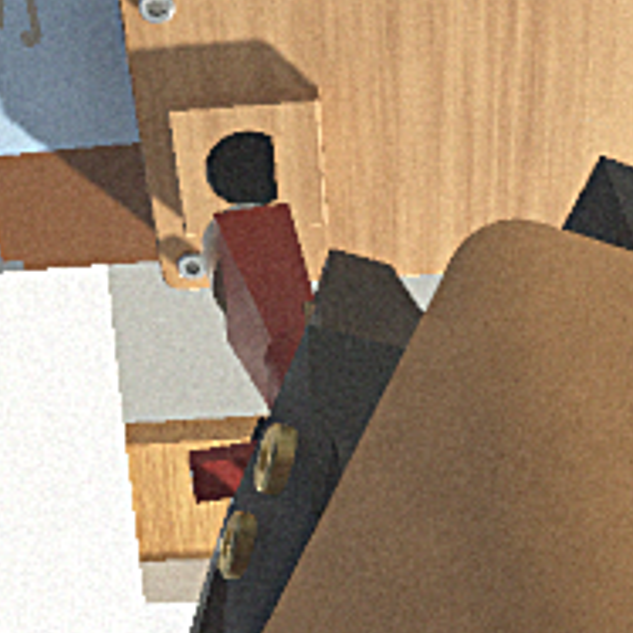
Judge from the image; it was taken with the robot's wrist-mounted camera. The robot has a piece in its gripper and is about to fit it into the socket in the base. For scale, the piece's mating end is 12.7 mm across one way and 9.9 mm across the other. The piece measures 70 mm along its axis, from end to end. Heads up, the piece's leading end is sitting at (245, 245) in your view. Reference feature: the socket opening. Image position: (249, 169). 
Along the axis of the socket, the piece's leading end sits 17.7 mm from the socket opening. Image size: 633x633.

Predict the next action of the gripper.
Swing the piece's back end 9 degrees left and 13 degrees to the far side, pivoting on its tip. Move the piece 1.7 mm to the near side. Then push it straight in.
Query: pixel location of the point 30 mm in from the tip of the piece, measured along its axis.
(284, 337)
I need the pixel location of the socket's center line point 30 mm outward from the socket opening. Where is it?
(244, 287)
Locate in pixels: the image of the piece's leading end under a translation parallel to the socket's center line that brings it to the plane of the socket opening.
(248, 179)
